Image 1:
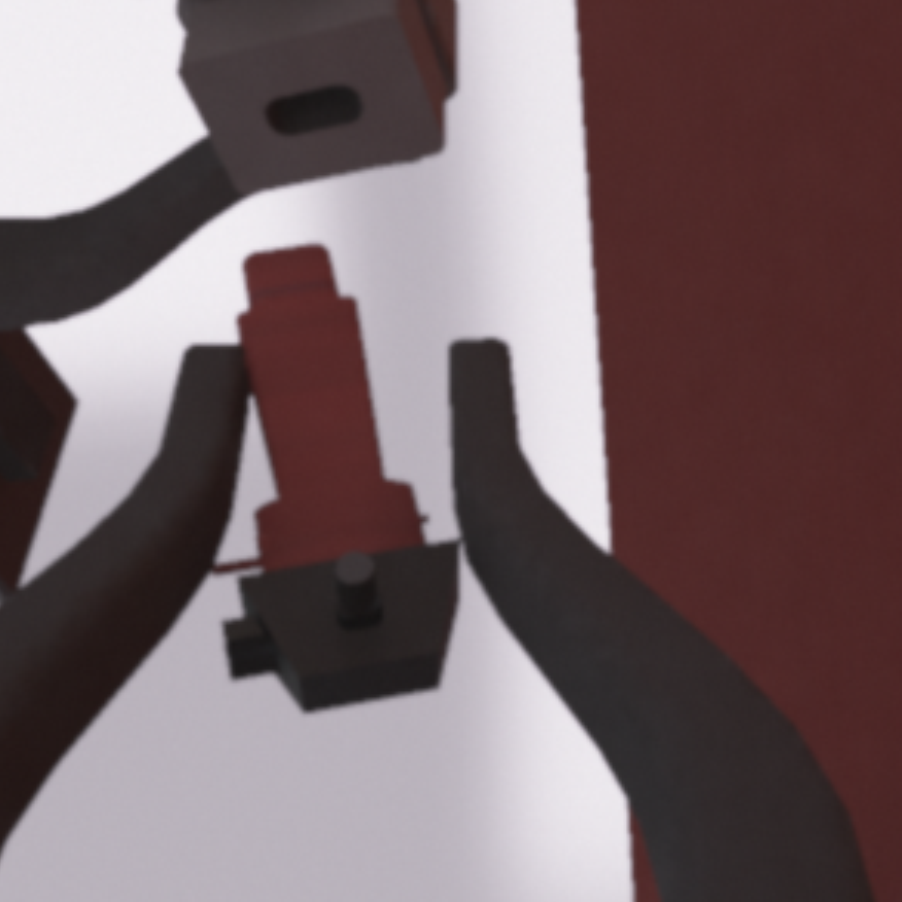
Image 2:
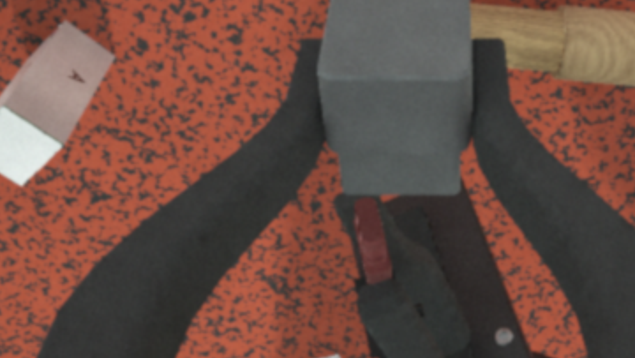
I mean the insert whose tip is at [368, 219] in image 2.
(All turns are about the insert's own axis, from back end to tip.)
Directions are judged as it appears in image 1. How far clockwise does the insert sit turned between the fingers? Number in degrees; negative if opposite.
0
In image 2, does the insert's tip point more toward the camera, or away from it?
Toward
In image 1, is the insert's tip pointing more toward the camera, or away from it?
Away
